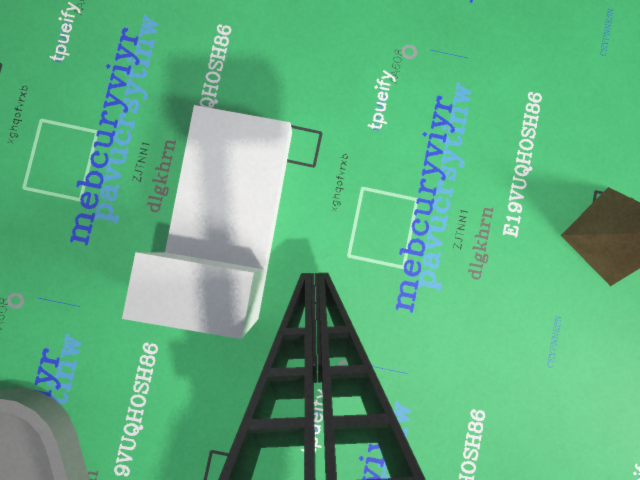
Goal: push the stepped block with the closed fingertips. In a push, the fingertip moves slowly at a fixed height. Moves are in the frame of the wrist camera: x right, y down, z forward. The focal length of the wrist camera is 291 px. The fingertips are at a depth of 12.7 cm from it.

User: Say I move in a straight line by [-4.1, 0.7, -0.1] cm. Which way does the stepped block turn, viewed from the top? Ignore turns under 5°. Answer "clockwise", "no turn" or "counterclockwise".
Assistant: clockwise

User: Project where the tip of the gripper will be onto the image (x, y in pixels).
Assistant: [219, 301]

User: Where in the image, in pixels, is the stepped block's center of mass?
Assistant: [218, 239]
